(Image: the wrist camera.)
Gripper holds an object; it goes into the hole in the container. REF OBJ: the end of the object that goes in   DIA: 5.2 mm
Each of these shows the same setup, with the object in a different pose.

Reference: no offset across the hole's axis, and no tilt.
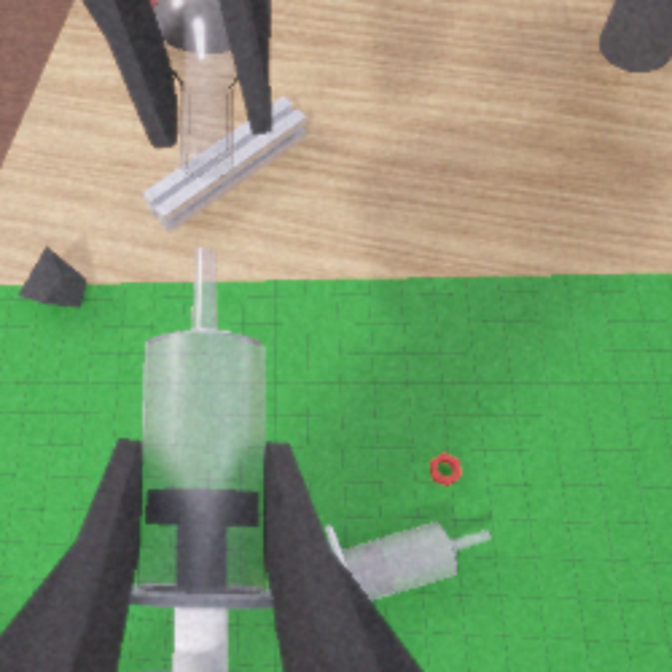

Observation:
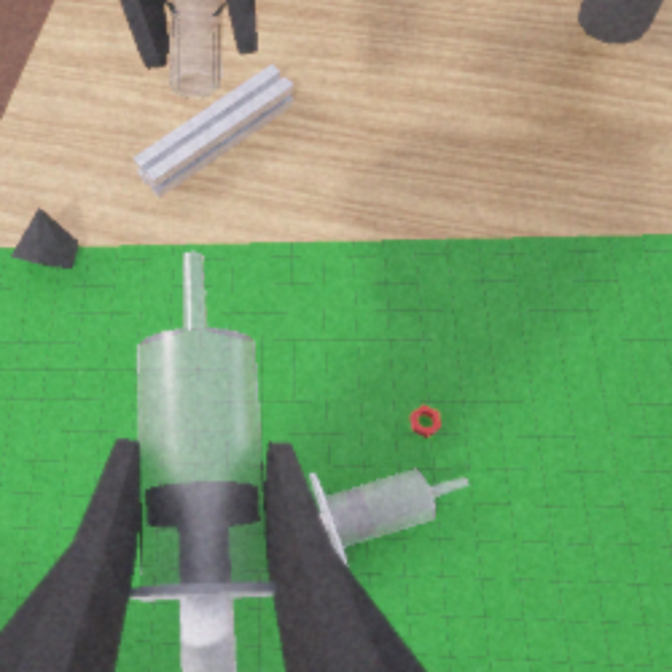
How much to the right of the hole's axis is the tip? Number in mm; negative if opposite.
0.0
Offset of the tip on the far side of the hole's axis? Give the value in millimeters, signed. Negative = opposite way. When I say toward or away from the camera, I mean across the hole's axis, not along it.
-1.3
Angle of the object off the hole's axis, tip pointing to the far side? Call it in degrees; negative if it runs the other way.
5
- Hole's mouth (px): (195, 86)

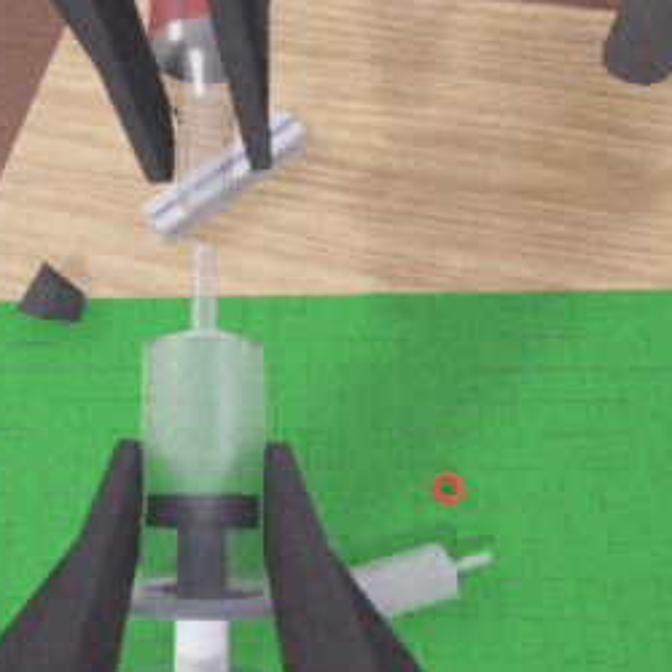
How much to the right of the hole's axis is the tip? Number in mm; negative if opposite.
0.0
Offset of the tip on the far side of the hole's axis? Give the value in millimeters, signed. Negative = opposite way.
-2.1
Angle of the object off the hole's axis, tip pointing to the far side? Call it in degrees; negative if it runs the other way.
-4
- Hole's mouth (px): (204, 205)

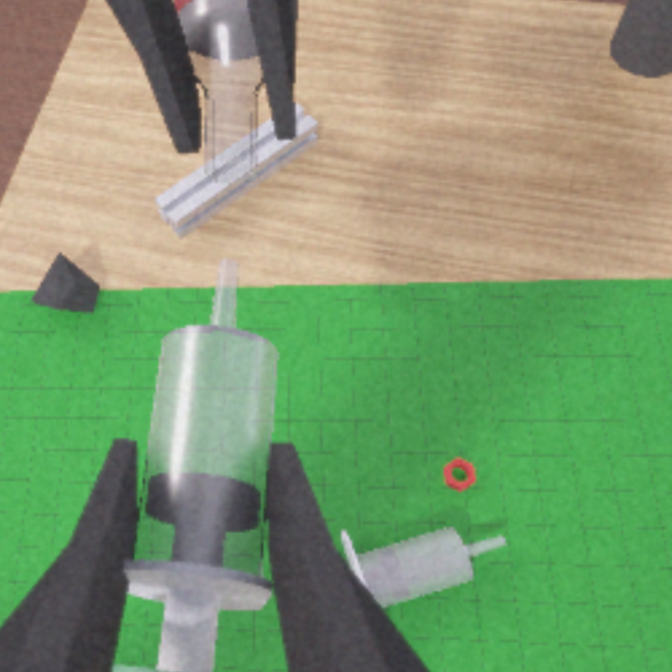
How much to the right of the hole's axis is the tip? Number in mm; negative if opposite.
-0.4
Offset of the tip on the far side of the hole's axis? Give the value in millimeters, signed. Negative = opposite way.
6.4
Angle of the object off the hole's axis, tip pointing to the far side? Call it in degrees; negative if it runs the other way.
9
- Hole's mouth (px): (231, 173)

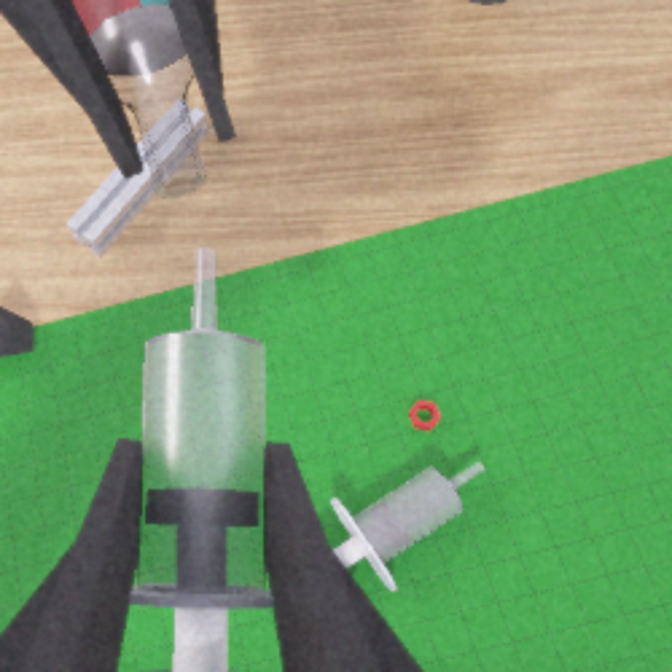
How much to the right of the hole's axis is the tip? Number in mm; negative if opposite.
1.2
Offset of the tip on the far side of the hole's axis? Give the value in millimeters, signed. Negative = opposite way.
-1.4
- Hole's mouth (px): (181, 185)

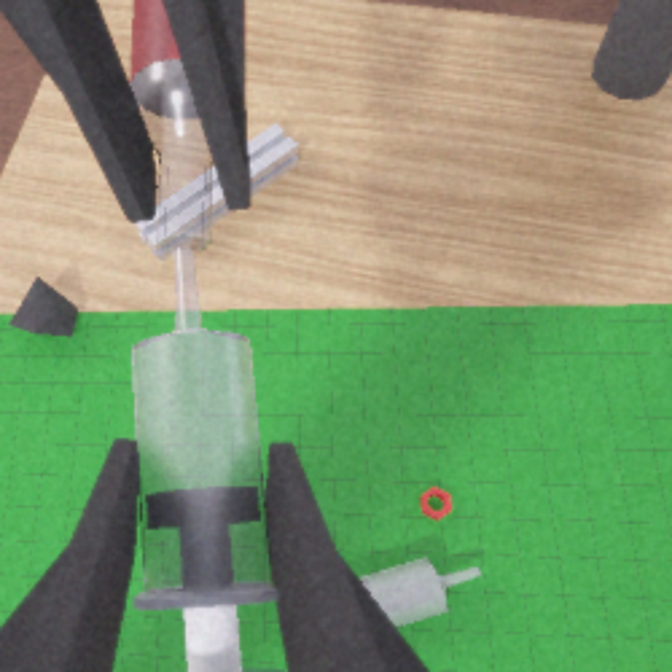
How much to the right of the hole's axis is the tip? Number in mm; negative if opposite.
-0.1
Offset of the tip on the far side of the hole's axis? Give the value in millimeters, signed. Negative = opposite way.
-3.6
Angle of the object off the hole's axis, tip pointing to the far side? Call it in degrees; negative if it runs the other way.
1
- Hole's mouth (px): (184, 243)

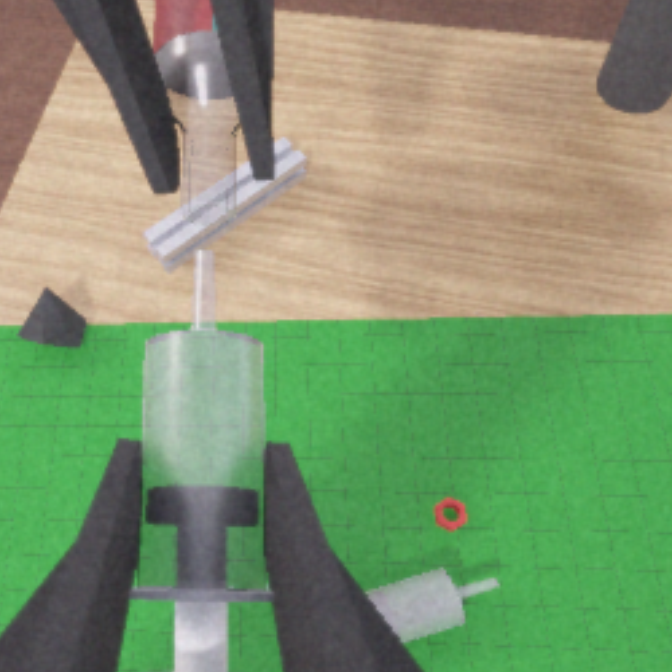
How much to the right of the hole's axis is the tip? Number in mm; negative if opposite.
-0.8
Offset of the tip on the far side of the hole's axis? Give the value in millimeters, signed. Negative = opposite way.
0.8
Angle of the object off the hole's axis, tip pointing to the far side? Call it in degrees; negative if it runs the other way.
0
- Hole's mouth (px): (208, 214)

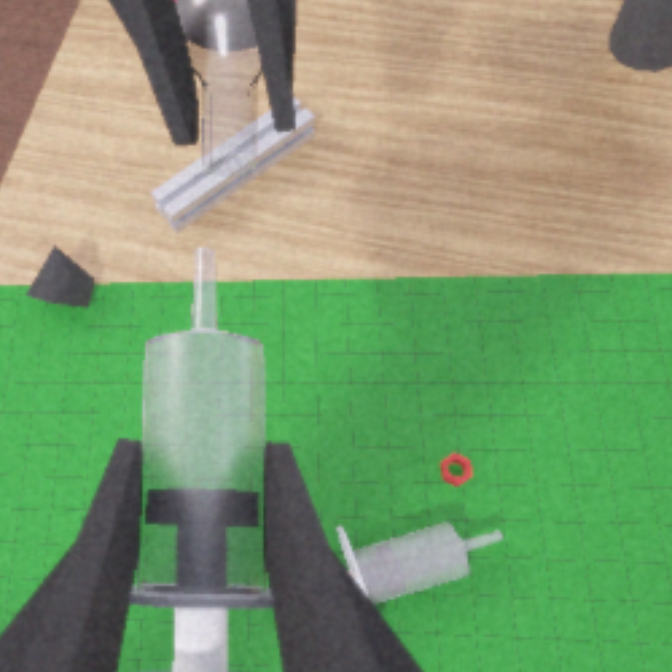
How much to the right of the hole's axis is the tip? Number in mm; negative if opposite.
-4.8
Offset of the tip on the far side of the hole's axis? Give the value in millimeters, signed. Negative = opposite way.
1.2
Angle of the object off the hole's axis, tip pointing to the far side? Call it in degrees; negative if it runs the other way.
0
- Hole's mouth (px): (229, 166)
